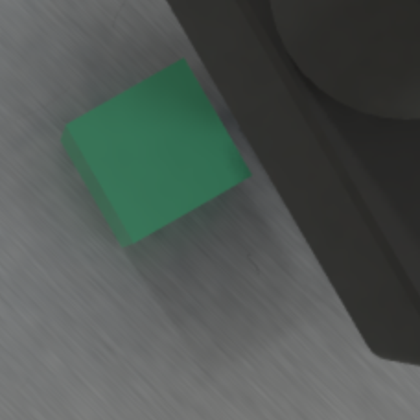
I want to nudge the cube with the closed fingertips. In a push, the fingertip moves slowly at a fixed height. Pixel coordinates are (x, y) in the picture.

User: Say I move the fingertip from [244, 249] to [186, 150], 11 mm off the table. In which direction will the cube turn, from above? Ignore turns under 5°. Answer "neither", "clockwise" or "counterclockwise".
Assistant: counterclockwise
